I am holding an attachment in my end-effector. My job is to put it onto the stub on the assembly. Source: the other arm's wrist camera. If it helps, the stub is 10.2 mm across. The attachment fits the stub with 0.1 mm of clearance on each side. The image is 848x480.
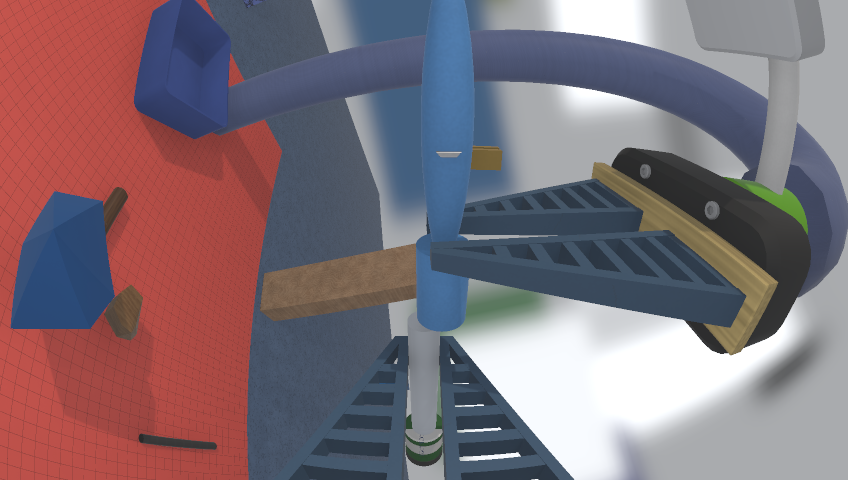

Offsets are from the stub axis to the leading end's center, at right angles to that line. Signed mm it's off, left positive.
-5.2 mm
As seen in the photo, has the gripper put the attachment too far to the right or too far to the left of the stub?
It has put it too far to the right.
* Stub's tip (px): (424, 320)
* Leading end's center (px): (441, 316)
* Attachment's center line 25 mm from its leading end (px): (443, 242)
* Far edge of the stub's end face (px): (424, 310)
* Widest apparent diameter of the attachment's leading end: 48 px
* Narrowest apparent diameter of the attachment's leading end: 31 px
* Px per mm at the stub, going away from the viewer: 2.1
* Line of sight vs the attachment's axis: 50°
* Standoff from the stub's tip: 1.9 mm
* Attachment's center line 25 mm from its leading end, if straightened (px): (443, 242)
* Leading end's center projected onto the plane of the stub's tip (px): (440, 320)
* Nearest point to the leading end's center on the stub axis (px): (424, 315)
